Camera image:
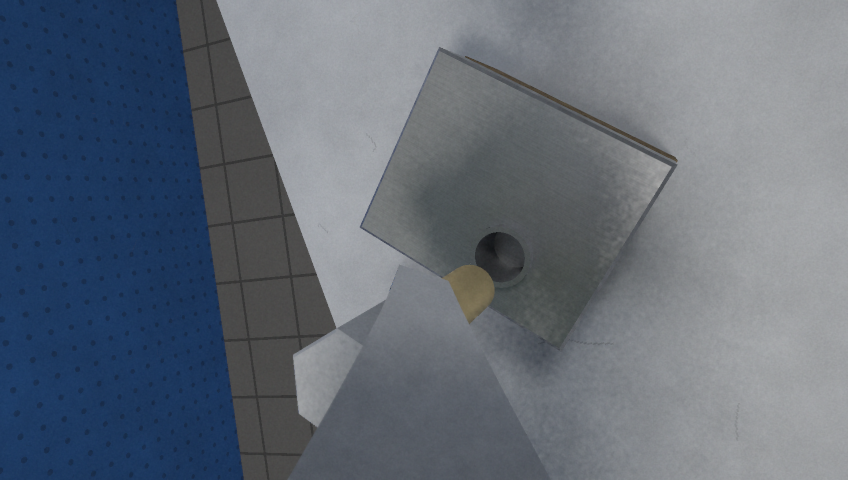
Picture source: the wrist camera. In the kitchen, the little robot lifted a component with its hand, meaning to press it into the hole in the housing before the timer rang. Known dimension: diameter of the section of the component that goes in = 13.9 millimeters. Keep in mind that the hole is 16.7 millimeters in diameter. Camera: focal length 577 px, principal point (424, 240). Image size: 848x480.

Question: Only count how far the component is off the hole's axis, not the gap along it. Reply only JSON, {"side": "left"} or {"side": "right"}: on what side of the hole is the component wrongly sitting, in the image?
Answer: {"side": "left"}
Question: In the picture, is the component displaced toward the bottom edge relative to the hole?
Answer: Yes
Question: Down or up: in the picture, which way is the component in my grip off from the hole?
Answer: down
